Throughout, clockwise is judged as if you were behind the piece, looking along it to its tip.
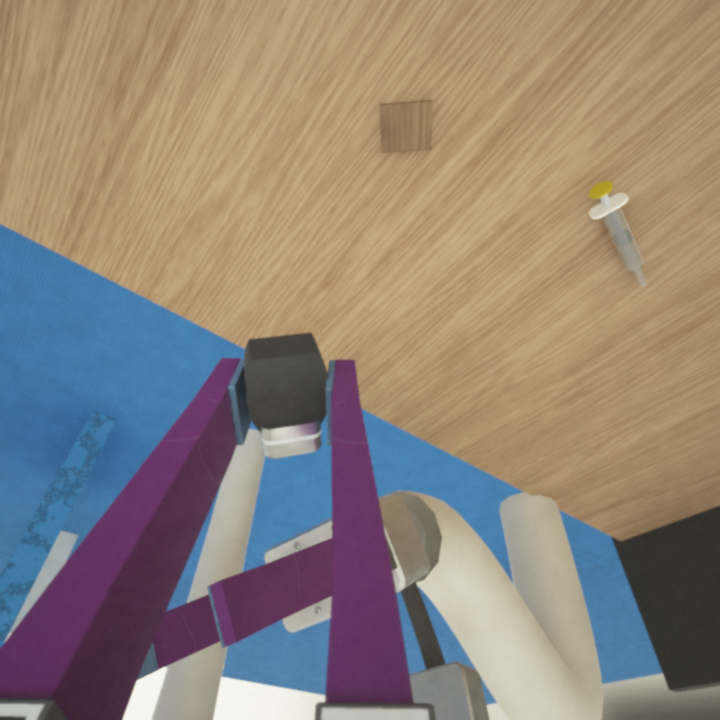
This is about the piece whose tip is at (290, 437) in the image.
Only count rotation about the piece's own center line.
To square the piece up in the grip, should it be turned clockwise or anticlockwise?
Clockwise

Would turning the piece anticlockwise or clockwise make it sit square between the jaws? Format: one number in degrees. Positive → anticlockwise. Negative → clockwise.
-15
